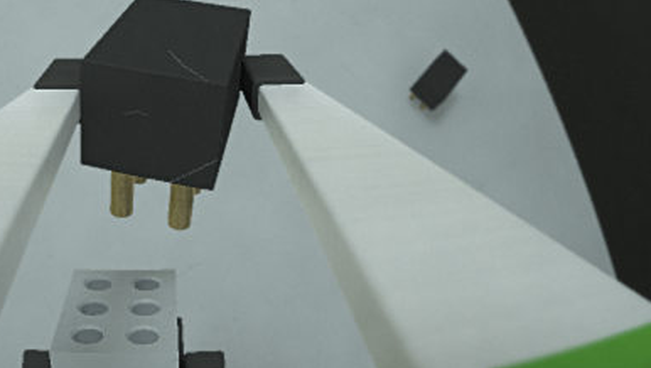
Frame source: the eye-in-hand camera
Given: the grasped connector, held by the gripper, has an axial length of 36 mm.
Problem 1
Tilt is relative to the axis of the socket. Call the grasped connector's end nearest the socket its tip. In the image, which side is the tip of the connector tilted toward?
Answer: Left
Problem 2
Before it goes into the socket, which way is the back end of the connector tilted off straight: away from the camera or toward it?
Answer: The back end is tilted 18° toward the camera.
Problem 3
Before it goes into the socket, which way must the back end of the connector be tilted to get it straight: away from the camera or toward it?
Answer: The back end must be tilted 18° away from the camera.
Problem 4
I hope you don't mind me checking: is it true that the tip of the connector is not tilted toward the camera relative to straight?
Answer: Yes
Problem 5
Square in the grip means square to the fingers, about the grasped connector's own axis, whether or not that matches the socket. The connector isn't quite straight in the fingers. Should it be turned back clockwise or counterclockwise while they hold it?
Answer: It should be turned back counterclockwise, 14 degrees.
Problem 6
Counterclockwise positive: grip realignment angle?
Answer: +14°
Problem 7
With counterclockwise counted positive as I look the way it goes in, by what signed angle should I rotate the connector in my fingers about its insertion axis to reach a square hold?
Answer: 14°
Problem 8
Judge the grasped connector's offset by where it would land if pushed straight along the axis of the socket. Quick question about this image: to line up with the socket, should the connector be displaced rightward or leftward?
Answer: It should be displaced leftward.
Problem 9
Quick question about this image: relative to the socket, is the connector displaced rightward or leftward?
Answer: It's displaced rightward.
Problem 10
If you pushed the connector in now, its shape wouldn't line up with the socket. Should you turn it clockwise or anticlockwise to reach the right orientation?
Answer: Turn it anticlockwise.
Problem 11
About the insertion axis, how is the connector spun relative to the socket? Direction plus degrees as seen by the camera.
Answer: CW 13°
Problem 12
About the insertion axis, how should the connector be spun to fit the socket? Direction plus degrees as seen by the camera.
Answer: CCW 13°
